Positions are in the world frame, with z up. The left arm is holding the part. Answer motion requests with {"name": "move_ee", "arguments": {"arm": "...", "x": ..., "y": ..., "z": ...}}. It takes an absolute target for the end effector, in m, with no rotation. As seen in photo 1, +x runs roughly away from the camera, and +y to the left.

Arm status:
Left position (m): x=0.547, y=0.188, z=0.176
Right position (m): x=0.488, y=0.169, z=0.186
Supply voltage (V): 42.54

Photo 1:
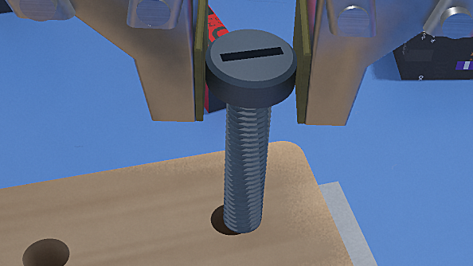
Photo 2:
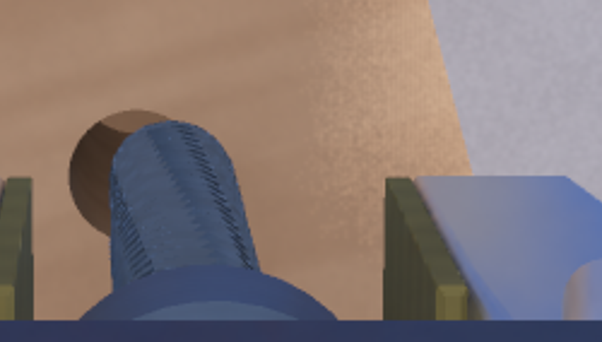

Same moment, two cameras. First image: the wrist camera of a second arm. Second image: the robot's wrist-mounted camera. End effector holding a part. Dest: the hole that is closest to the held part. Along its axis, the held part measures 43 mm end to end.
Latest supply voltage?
42.54 V
